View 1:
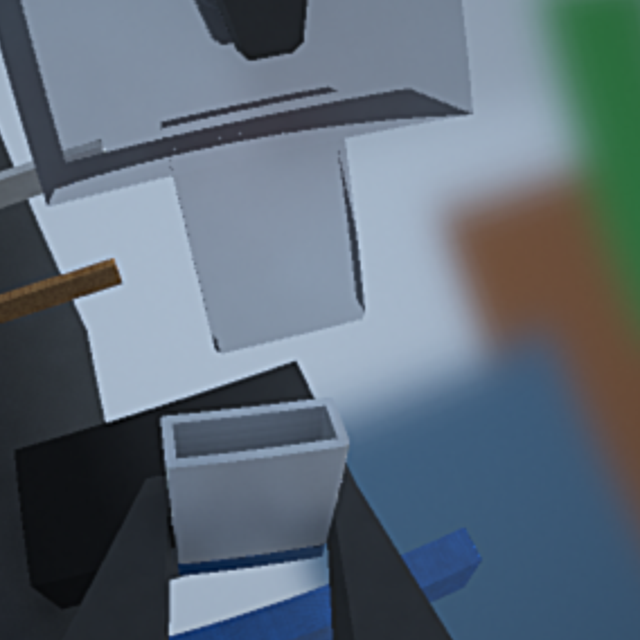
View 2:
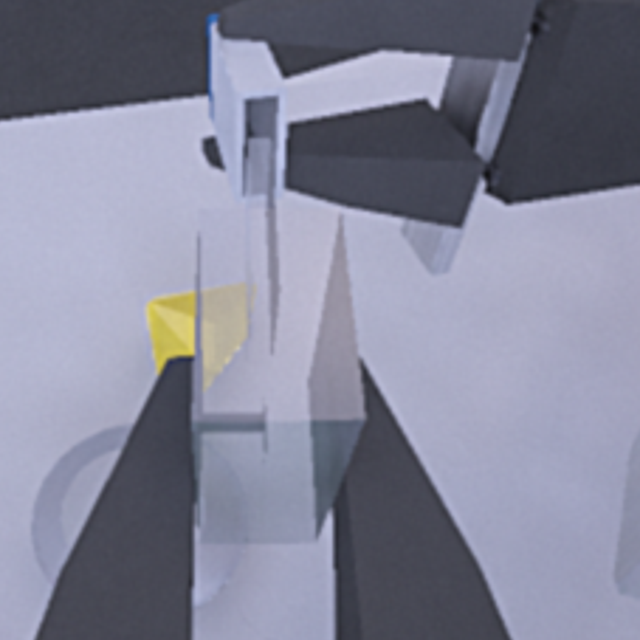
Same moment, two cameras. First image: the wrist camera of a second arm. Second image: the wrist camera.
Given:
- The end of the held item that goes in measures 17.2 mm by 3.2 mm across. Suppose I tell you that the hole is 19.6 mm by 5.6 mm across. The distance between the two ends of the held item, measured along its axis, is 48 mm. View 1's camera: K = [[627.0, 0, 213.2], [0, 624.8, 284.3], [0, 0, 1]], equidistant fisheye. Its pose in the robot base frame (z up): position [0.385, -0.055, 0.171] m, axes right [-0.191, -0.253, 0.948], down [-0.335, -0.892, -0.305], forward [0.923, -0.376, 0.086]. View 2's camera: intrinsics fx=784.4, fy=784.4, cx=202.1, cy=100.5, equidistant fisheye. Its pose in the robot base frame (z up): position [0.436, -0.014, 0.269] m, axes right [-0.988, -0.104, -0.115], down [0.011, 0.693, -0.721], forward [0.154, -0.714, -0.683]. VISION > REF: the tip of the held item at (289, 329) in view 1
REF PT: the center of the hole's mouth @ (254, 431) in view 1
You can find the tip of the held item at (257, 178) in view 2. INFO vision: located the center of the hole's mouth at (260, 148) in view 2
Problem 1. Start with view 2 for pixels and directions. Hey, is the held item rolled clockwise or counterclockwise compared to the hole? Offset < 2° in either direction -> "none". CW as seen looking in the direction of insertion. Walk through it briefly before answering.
Across its tip, its midline runs from (246, 178) to (268, 178)
Matched to the hole, that would run from (246, 178) to (268, 178)
So it's rolled about 0°
Answer: none
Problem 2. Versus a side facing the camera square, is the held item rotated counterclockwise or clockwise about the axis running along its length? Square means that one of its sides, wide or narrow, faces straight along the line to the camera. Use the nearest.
Clockwise
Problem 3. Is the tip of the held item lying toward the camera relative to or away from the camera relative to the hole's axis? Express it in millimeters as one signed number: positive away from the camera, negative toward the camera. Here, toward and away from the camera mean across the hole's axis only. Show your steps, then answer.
View 2: tip at (257, 178), hole at (260, 148)
View 1: tip at (289, 329), hole at (254, 431)
Let g be the gap along the axis, d the offset away from view 2's camera, and s the offset to the right in view 2
s ≈ -1.9 mm
In view 2 it looks 4.0 mm out along the axis: 0.61 g + 0.79 d + 0.01 s = 4.0
In view 1 it looks 11.6 mm out along the axis: 0.65 g - 0.37 d - 0.67 s = 11.6
Solving: g = 13.0 mm, d = -5.0 mm
Answer: -5.0
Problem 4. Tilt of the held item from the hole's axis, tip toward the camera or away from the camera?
Toward
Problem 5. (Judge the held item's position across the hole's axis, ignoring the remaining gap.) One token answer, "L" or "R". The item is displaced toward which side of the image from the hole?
L
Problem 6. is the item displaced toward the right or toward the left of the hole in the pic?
toward the left
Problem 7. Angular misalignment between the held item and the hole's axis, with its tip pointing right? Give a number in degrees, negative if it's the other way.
+12
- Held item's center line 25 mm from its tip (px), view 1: (249, 112)
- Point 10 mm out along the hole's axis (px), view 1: (257, 373)
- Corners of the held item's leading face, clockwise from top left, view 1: (216, 339), (353, 306), (362, 319), (220, 354)
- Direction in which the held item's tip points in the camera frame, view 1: [0.20, 0.87, 0.45]
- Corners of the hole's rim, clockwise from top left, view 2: (243, 98), (279, 95), (275, 193), (242, 197)
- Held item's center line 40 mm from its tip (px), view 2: (265, 434)
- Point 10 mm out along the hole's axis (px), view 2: (273, 185)
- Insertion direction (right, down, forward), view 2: [-0.15, -0.52, 0.84]
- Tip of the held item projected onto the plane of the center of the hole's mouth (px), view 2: (240, 128)
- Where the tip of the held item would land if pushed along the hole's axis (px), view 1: (282, 408)
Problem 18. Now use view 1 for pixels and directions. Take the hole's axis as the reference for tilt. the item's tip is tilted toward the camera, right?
yes
